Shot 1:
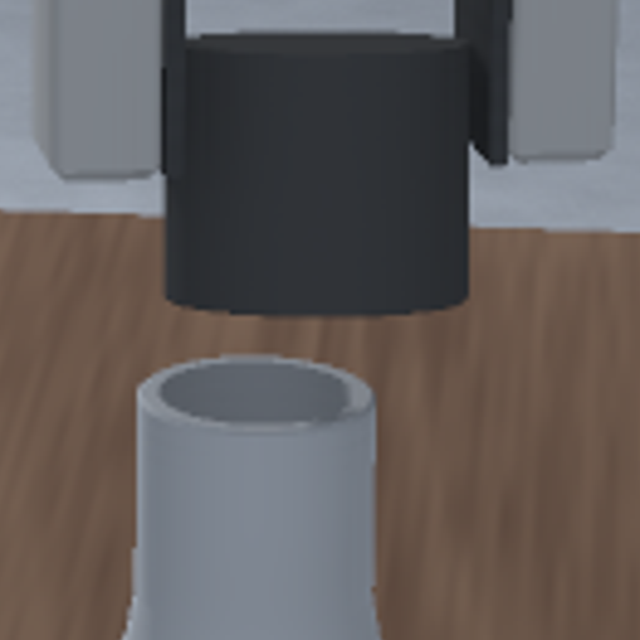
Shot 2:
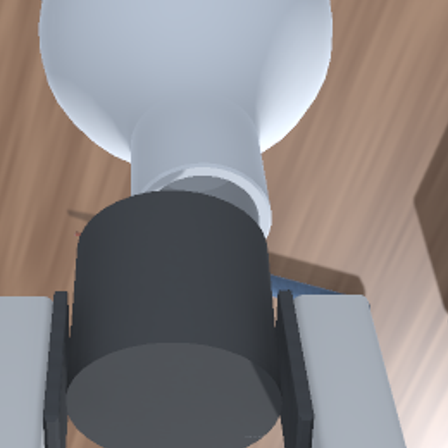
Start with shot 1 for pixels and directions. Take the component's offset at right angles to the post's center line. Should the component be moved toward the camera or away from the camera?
away from the camera
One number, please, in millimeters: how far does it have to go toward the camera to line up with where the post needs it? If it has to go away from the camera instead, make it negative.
-1.7 mm
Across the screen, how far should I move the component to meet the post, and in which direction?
4.7 mm to the left
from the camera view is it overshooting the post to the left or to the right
to the right
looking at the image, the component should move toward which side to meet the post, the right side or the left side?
the left side
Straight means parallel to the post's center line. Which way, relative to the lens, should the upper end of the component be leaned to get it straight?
Toward the lens
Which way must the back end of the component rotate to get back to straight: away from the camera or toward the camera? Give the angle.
Toward the camera, 11°
